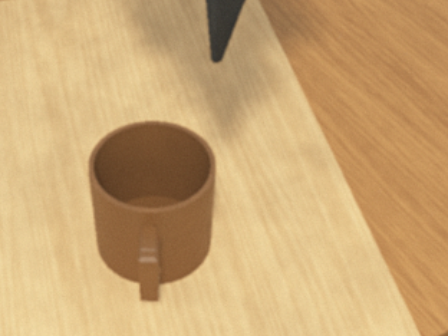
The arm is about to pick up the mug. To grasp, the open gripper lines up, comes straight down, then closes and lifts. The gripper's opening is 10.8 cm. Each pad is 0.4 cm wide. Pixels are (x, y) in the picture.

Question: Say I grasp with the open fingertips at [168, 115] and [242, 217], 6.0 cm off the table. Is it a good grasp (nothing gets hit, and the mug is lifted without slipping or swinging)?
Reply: No.
